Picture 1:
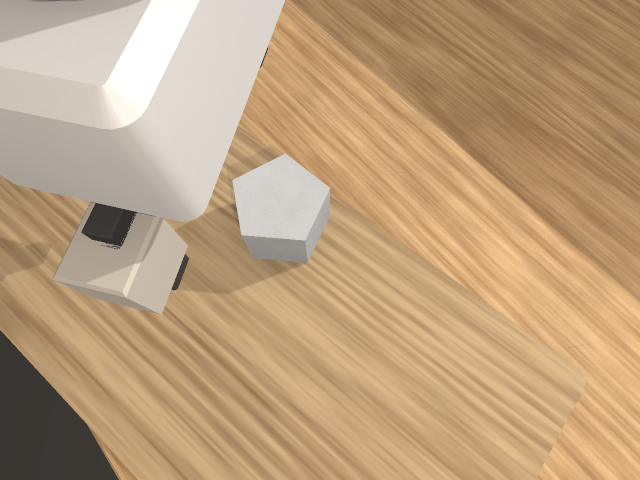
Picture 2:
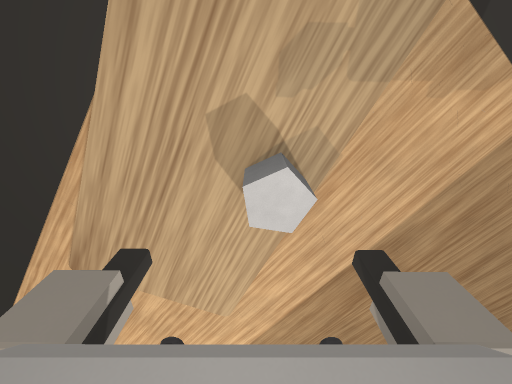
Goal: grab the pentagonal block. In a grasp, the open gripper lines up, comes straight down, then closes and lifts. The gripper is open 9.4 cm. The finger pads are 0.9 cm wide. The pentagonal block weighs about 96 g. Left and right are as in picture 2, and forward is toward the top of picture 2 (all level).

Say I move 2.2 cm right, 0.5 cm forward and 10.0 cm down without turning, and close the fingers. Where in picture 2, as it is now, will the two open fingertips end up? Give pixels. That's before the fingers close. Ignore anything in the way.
(225, 171) and (331, 172)

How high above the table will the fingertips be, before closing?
1.8 cm

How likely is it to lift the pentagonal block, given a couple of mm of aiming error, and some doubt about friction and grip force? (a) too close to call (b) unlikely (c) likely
c
